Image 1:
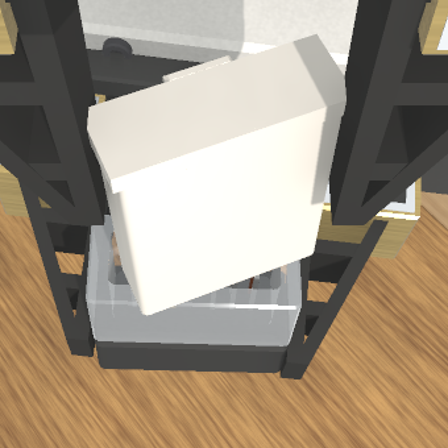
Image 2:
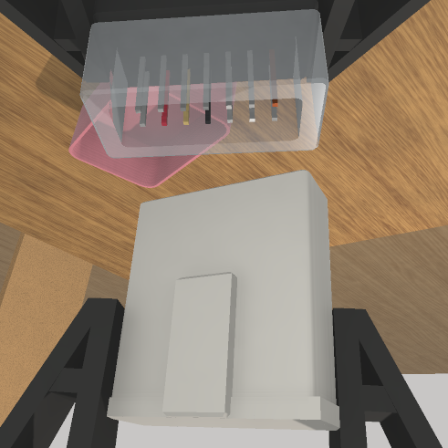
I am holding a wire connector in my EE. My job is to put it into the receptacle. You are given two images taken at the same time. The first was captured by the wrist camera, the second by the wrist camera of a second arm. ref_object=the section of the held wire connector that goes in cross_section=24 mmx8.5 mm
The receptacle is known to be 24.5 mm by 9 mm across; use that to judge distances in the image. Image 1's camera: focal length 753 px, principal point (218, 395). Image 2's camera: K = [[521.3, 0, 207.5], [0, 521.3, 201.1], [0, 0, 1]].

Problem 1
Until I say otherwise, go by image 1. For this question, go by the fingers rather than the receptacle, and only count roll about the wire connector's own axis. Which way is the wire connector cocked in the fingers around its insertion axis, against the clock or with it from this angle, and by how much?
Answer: Against the clock, 23°

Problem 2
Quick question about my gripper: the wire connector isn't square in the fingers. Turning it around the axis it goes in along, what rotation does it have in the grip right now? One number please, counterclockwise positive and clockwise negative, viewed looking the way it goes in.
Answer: 23°

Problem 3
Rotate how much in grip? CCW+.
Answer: -23°

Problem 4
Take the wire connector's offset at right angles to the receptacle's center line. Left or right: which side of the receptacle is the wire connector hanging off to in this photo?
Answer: right

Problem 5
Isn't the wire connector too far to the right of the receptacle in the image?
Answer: Yes

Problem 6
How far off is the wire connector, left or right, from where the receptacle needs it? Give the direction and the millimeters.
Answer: 3.1 mm right

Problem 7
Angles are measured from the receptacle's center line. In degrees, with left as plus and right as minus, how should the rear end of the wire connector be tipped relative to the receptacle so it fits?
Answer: -3°

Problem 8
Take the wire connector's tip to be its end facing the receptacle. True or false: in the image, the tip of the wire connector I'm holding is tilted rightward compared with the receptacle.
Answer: True

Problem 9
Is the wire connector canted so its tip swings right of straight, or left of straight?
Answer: Right

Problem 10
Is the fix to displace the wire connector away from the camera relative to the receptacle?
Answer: Yes

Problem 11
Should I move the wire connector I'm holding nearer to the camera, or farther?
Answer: I should move it farther.

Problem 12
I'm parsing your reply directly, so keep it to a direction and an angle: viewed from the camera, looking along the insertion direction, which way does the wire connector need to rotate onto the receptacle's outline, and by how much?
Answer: clockwise 23°
